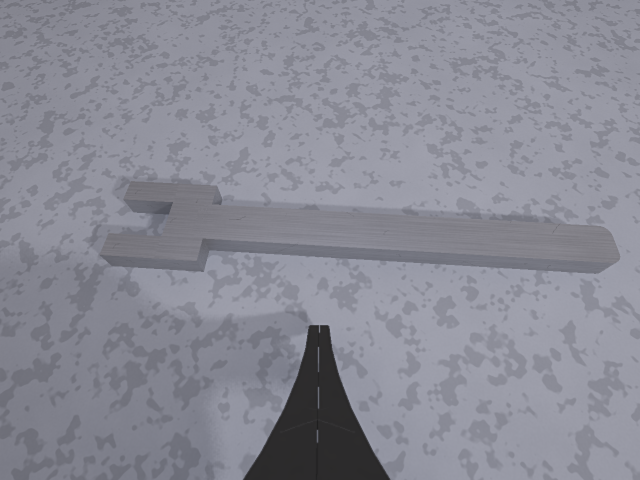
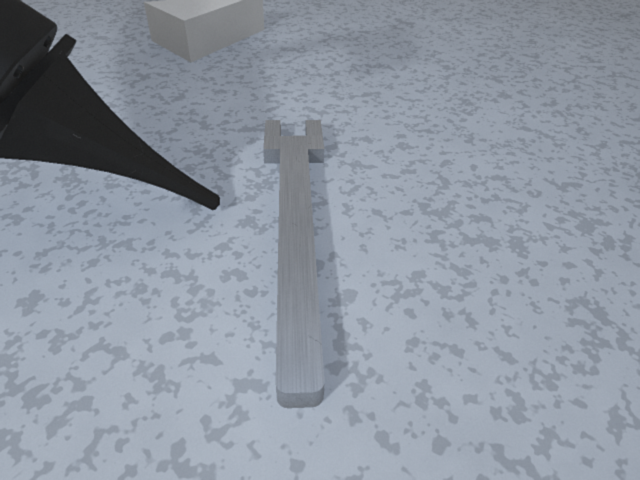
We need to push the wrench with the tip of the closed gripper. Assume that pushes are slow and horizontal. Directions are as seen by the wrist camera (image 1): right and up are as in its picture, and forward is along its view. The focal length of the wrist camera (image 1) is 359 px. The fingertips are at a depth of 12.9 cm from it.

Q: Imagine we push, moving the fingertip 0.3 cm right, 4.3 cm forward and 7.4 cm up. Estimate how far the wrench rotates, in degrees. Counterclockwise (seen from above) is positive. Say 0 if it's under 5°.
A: -24

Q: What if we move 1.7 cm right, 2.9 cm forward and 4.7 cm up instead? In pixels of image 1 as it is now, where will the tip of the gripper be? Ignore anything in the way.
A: (357, 207)
